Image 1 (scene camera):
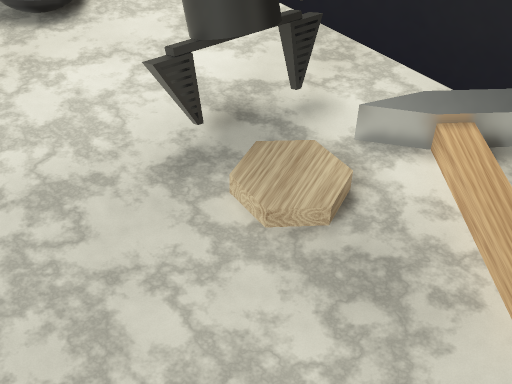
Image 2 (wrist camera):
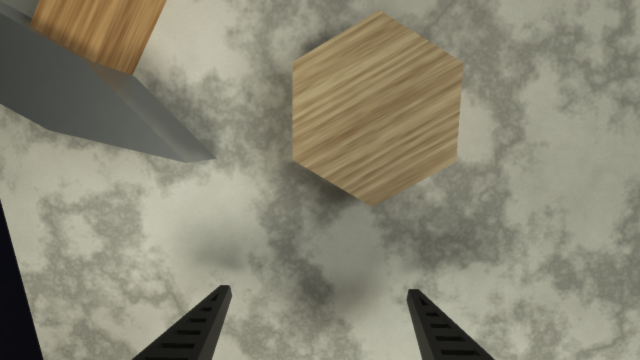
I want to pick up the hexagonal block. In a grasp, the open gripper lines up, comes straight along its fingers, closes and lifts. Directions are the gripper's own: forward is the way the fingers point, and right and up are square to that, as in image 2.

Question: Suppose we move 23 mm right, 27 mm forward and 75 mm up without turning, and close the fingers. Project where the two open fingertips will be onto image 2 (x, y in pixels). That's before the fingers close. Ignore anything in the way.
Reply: (280, 113) and (474, 114)

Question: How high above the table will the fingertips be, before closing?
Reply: 14 mm

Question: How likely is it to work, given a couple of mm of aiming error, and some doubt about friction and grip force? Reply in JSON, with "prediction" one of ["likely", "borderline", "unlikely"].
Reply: {"prediction": "borderline"}

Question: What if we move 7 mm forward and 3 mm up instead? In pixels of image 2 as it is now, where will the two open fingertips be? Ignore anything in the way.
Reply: (234, 273) and (404, 276)

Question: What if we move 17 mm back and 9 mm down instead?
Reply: (222, 338) and (414, 343)
